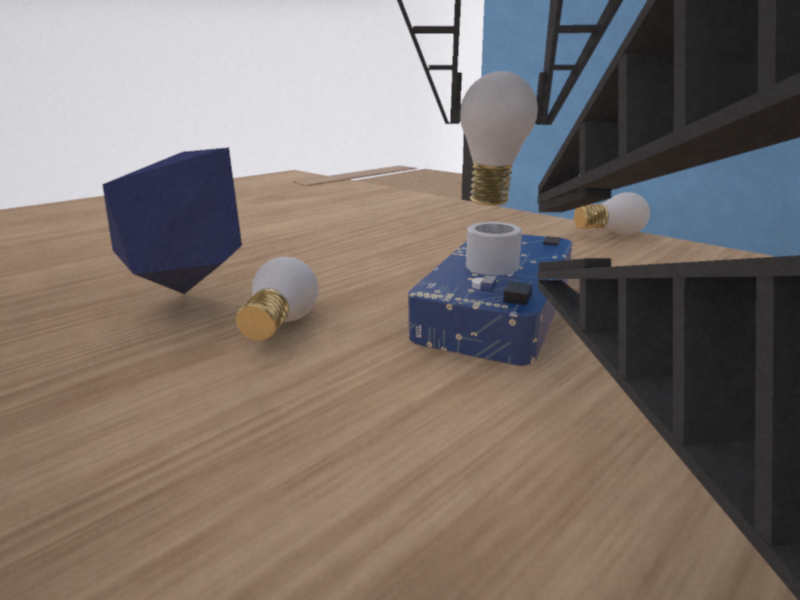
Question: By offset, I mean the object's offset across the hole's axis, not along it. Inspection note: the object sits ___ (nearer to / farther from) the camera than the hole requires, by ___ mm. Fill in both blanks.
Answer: Nearer to, 5 mm

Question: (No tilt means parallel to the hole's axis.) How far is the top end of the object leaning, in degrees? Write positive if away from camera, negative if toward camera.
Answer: -5°

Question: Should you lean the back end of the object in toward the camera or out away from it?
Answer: away

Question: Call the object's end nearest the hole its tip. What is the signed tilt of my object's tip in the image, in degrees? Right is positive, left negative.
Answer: -3°

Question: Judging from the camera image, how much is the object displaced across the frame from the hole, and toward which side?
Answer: 2 mm toward the left
